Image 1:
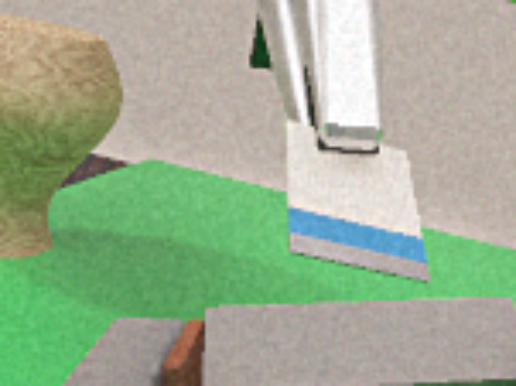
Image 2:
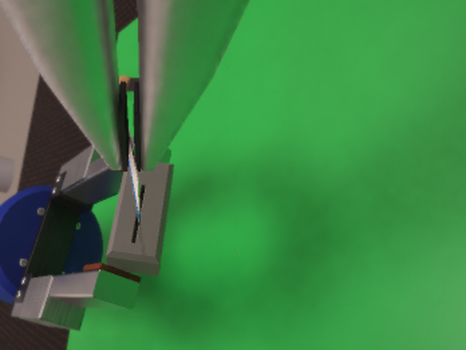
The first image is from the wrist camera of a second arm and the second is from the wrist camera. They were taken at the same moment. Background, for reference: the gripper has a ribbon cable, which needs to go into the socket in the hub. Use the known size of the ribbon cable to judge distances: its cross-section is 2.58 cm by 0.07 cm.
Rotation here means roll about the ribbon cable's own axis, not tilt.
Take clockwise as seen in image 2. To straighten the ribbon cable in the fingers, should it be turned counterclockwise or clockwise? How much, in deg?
10.9° clockwise
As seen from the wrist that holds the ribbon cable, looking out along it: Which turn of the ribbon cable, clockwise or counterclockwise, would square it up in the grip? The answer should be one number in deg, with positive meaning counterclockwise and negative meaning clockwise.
-10.9
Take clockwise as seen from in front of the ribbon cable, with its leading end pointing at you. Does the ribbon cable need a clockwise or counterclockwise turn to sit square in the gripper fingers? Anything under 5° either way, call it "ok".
counterclockwise
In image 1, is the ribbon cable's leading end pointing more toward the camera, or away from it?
toward
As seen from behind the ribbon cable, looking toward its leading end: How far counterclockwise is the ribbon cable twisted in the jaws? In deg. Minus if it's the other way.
10.9
